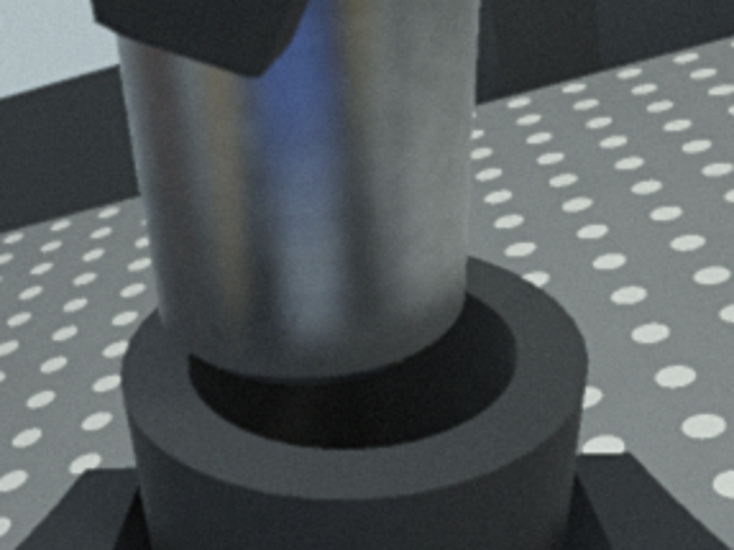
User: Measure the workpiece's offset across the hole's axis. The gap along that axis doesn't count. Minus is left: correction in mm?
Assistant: 3.2 mm
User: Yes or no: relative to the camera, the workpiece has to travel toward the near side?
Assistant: Yes
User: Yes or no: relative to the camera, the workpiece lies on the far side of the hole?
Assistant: Yes
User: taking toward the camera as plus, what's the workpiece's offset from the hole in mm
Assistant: -4.8 mm
